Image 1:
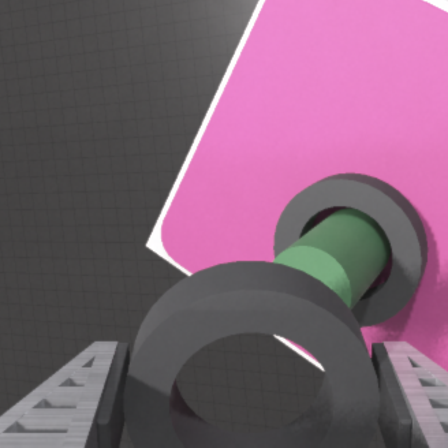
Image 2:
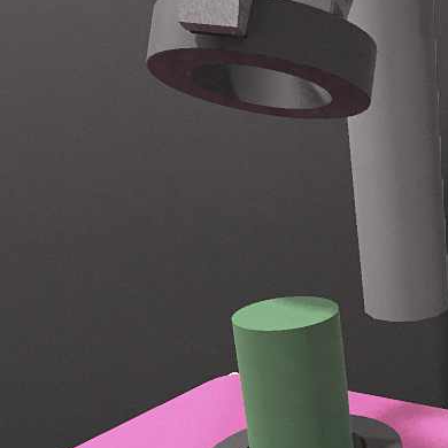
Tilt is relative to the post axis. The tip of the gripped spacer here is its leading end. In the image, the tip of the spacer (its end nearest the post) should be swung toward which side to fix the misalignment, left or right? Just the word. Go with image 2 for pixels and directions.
right
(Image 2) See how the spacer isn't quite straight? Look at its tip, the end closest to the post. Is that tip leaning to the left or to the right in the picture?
Left
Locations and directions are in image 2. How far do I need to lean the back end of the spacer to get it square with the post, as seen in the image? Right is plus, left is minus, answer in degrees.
-14°
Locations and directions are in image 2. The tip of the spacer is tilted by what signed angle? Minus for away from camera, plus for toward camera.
+22°
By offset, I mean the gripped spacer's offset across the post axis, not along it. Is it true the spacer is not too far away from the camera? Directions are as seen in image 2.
No
